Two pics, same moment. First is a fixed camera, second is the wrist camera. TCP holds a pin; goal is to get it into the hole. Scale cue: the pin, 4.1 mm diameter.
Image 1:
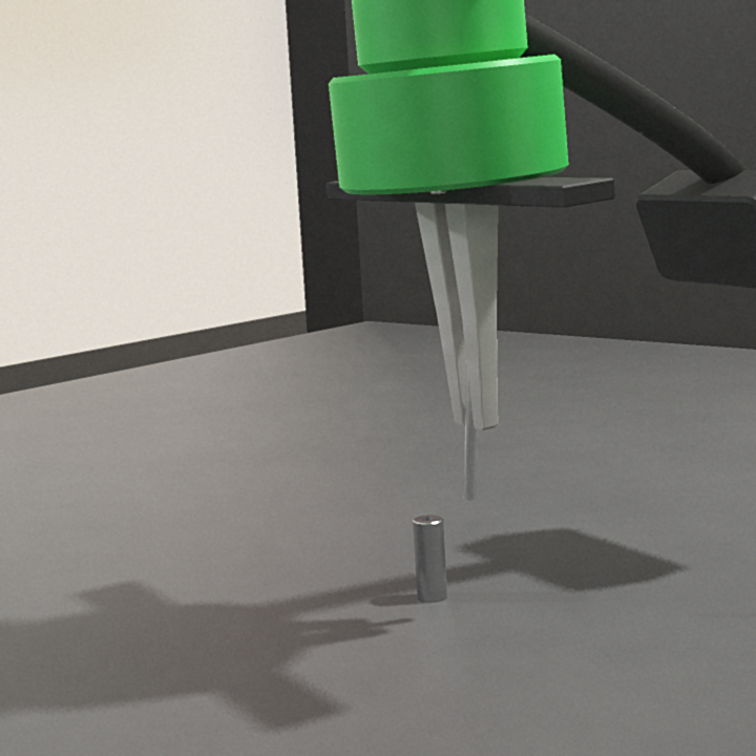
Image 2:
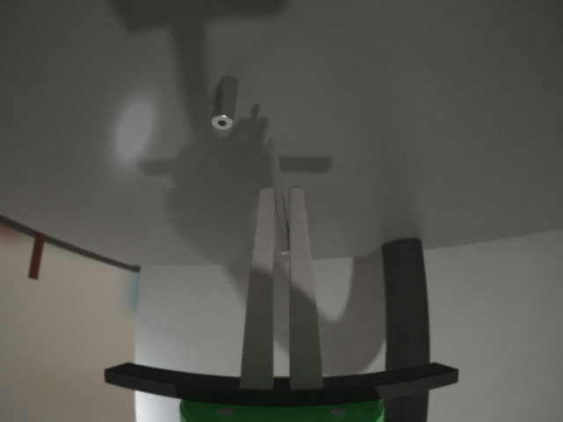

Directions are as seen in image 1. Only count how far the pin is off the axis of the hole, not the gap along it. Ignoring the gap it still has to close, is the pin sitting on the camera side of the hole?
Yes
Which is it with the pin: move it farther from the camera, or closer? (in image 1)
Move it farther from the camera, 19.0 mm.
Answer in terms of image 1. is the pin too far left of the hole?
no
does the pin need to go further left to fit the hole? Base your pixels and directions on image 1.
yes
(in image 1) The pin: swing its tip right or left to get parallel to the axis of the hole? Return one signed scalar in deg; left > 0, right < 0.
-4
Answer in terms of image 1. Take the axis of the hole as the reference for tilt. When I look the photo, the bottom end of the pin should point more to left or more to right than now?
right
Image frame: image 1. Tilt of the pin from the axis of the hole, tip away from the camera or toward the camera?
away
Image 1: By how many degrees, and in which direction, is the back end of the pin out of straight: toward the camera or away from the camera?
6°, toward the camera
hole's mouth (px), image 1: (428, 519)
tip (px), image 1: (469, 498)
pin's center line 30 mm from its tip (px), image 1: (471, 411)
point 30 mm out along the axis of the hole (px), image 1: (423, 434)
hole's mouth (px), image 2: (222, 123)
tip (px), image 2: (271, 139)
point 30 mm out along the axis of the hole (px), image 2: (214, 178)
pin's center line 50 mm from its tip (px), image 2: (286, 251)
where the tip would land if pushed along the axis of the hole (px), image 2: (272, 119)
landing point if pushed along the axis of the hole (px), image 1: (471, 532)
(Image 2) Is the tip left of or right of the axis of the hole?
right
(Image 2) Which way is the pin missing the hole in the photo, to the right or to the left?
It's missing it to the right.
